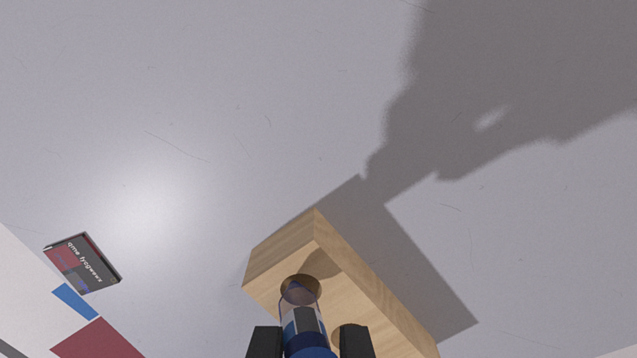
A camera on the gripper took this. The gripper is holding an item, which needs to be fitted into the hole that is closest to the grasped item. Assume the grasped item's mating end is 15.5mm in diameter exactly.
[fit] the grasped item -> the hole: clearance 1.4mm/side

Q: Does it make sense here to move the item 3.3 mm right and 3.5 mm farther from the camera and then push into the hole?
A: Not yet. Swing the item's back end 10° left and 8° farther from the camera, pivoting on its tip. Then make that move, and guide it straight in.

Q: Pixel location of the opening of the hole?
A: [301, 290]

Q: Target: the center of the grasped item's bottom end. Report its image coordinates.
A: [293, 284]

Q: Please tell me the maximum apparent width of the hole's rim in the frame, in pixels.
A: 42 px

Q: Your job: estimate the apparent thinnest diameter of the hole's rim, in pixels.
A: 32 px

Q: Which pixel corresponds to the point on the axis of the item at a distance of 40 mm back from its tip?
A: [307, 353]

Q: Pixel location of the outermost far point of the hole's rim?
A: [299, 306]

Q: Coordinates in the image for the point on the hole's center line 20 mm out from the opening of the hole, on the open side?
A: [298, 326]

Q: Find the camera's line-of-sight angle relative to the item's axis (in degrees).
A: 34°

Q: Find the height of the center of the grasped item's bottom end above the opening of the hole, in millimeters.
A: 0.6 mm

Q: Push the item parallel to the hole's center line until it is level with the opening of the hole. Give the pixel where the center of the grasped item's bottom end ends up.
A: [293, 283]

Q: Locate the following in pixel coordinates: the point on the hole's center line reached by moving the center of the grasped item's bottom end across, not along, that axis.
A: [301, 291]

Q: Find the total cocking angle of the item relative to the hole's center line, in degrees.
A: 13°
